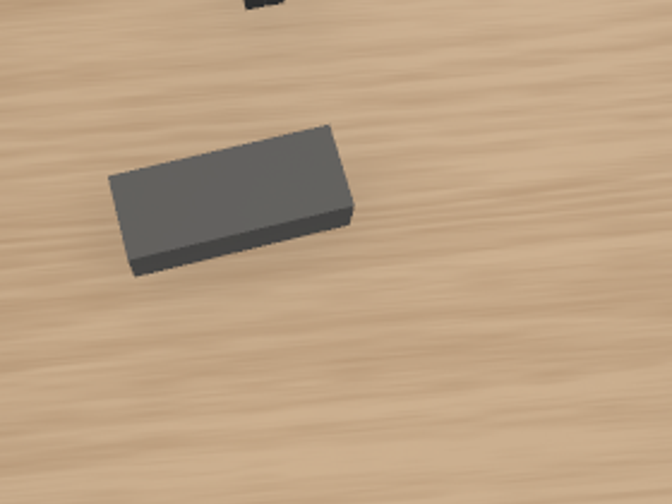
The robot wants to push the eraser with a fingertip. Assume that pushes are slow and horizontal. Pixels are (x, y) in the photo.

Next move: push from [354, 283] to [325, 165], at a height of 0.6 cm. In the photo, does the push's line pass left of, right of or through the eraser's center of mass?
Right of it

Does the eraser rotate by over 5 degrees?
Yes.
